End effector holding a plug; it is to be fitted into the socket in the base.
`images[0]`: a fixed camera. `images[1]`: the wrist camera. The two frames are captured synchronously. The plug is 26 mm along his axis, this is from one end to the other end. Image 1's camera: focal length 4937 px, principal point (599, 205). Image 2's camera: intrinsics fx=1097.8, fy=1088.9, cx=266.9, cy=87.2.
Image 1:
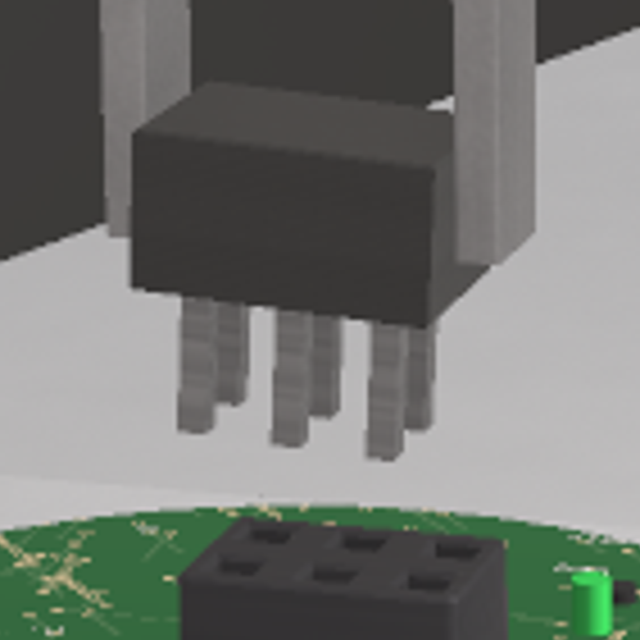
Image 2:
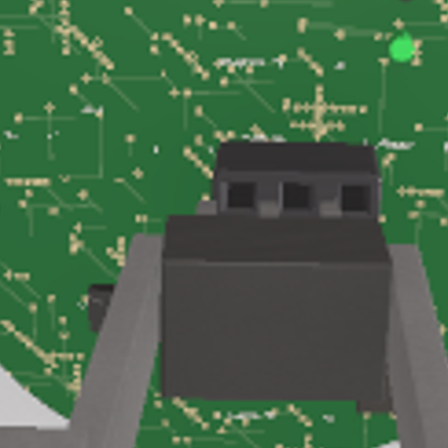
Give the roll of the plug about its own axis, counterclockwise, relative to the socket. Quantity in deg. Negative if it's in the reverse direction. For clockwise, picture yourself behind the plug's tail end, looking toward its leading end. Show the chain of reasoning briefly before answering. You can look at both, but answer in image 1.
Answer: Across its leading end, its midline runs from (198, 412) to (413, 443)
Matched to the socket, that would run from (198, 413) to (414, 442)
So it's rolled about 1° clockwise
So: -1
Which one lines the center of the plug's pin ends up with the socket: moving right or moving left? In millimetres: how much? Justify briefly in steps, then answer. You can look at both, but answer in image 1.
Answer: Leading end at (305, 427), socket at (343, 556)
Gap along the axis ≈ 9.8 mm
Pushed straight in, it lands at (307, 543)
Its miss has a component of 36.0 px left
Scale that way ≈ 12.29 px/mm
Offset = 36.0 / 12.29 = 2.9 mm
So: Right, 2.9 mm
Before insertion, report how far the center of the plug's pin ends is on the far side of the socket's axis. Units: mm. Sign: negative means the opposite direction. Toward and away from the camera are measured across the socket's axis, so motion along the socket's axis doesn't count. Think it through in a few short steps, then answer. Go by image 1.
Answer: Image 1: leading end at (305, 427), socket at (343, 556)
Image 2: leading end at (267, 237), socket at (295, 224)
Let g be the gap along the axis, d the offset away from image 1's camera, and s the offset to the right in image 1
s ≈ -2.9 mm
In image 1 it looks 10.4 mm out along the axis: 0.95 g + 0.33 d = 10.4
In image 2 it looks 1.7 mm out along the axis: 0.4 g - 0.88 d - 0.26 s = 1.7
Solving: g = 9.8 mm, d = 3.4 mm
So: 3.4
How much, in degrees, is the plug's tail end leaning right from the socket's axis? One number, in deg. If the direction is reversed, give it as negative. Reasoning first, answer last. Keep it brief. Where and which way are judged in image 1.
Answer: Leading end at (305, 427)
20 mm back along its center line: (314, 189)
If it were straight, that would be at (301, 188)
The difference has a component of 13.5 px right
At about 12.49 px/mm, that's 13.5 / 12.49 = 1.1 mm
Its tail end leans asin(1.1 / 20) = 3° that way, so its leading end points left
So: 3
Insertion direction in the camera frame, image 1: [0.00, 0.97, 0.26]
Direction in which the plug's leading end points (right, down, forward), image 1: [-0.05, 0.96, 0.27]
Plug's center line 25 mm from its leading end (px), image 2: (274, 331)
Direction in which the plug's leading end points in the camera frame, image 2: [-0.03, -0.28, 0.96]
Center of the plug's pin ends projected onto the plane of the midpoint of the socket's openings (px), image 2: (268, 209)
